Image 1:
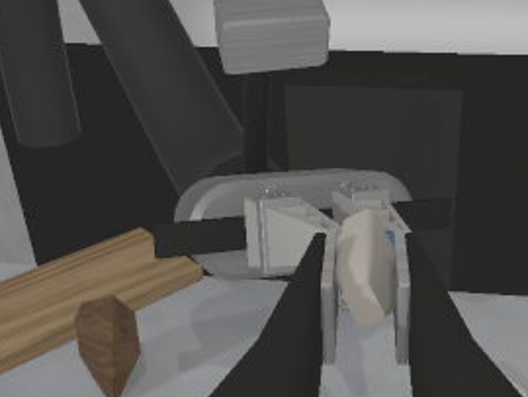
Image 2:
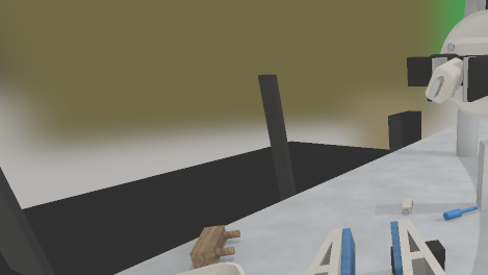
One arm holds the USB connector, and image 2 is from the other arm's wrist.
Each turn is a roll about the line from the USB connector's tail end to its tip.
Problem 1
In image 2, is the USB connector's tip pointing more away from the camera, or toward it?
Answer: Toward

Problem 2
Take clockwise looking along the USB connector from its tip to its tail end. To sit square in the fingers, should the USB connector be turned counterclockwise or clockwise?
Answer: Counterclockwise

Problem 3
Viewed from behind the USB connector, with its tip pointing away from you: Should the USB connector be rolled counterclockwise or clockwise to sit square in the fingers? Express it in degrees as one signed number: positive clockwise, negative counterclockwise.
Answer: 26
